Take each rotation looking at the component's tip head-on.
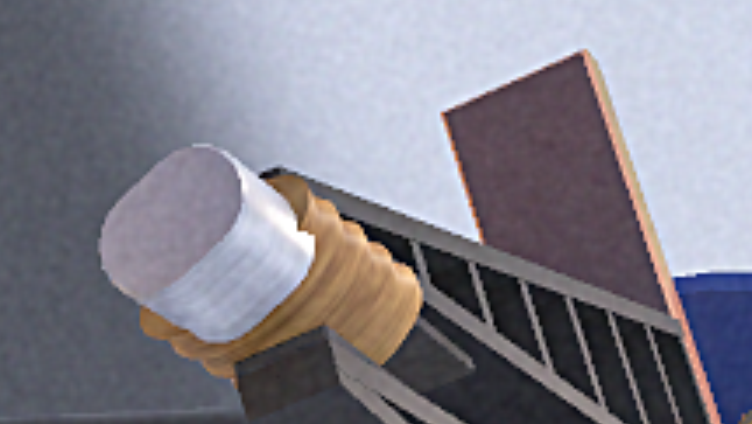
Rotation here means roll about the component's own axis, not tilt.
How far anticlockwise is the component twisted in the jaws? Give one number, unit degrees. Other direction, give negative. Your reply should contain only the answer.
+21
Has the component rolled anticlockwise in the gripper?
yes
